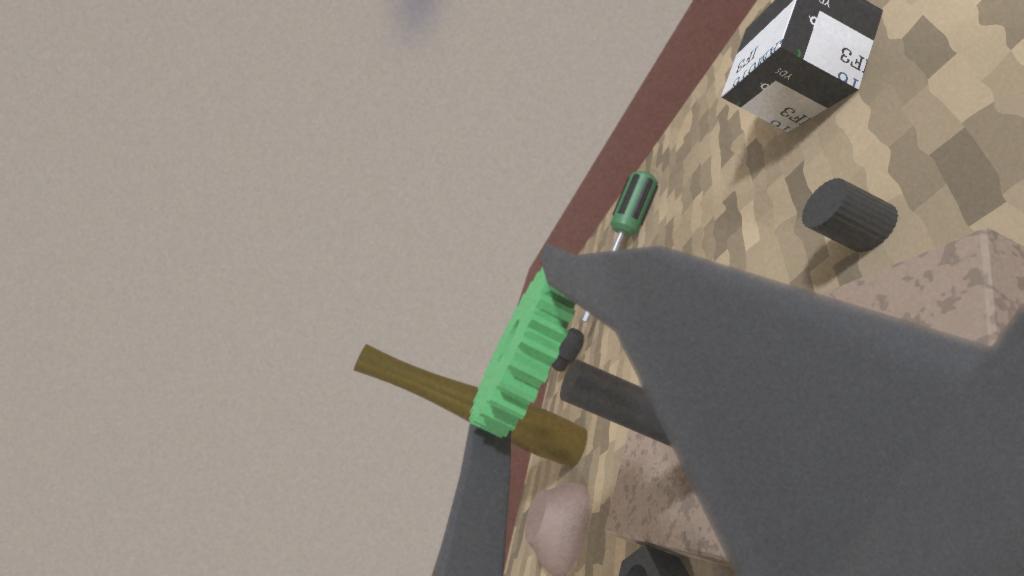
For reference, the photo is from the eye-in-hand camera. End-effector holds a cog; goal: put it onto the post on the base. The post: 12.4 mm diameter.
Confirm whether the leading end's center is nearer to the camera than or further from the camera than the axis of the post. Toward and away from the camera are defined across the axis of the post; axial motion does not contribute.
Nearer

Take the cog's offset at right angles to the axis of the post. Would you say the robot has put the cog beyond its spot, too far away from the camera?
No

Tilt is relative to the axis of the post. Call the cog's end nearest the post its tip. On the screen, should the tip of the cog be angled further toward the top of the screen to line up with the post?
Yes

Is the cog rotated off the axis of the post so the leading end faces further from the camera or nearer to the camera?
Nearer
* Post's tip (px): (569, 379)
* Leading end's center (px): (537, 354)

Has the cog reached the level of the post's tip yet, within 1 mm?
No
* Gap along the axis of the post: 12 mm
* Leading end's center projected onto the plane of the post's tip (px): (576, 371)
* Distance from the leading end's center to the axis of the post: 4 mm
